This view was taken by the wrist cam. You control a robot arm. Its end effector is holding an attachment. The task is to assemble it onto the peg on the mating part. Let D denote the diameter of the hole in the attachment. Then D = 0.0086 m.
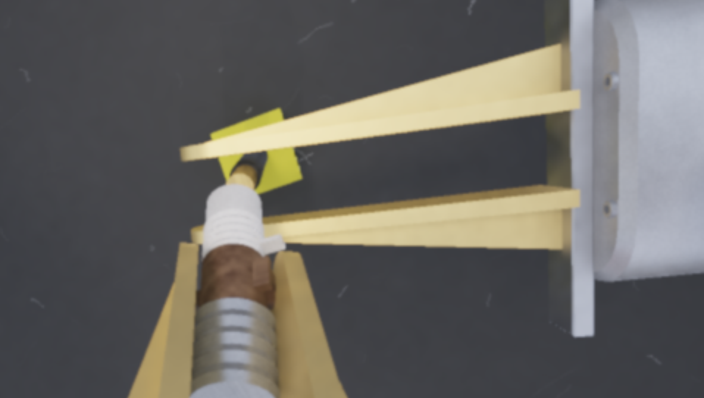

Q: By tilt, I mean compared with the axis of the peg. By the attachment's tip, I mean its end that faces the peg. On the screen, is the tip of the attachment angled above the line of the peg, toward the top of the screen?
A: Yes

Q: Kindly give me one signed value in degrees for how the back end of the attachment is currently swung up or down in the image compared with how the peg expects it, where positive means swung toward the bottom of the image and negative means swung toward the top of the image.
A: +30°

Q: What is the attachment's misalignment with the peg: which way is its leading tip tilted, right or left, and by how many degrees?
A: Left, 4 degrees

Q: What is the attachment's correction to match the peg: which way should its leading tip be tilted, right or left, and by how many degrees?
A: Right, 4 degrees

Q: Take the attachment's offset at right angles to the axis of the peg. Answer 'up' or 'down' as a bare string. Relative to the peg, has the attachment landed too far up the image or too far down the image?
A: down

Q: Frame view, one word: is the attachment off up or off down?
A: down

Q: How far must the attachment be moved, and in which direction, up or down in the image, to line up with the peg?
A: 3.0 mm up
